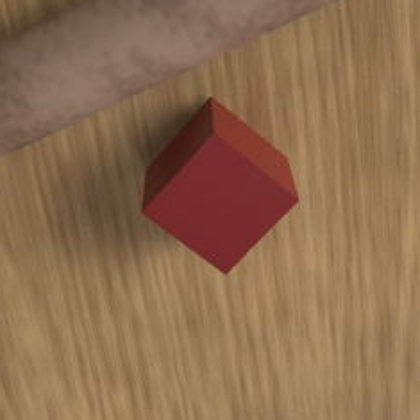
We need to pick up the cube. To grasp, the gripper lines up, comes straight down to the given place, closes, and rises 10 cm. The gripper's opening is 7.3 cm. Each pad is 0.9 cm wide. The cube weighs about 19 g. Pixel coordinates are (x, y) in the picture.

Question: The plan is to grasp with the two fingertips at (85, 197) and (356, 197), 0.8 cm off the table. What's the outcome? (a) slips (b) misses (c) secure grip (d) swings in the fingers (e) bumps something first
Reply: c
